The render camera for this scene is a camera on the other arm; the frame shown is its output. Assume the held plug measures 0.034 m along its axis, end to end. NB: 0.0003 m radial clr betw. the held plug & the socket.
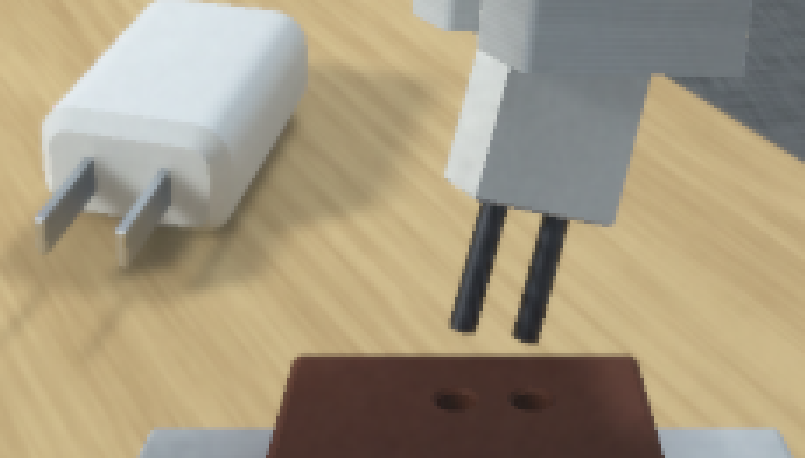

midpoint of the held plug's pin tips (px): (494, 334)
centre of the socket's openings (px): (493, 398)
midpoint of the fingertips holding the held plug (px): (562, 41)
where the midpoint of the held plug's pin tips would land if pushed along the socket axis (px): (494, 353)
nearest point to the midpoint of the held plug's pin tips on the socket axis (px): (493, 378)
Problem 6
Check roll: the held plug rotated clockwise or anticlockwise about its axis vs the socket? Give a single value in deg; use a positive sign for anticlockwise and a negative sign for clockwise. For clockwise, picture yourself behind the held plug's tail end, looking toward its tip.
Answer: 21
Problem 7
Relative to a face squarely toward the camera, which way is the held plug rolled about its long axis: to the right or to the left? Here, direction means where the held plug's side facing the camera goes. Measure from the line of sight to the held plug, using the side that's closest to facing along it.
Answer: right
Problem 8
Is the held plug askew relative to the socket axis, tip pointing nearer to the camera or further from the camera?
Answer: nearer
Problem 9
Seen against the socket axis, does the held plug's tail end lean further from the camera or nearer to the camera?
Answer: further
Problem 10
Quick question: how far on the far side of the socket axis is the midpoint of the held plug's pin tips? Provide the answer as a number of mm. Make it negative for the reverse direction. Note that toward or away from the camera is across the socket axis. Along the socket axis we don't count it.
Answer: 7
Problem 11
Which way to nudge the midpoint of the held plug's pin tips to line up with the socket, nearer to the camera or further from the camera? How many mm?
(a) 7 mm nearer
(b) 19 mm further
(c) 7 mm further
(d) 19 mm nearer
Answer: a
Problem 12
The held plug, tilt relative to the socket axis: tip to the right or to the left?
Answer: left
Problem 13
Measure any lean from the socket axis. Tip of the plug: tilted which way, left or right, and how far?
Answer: 15° to the left
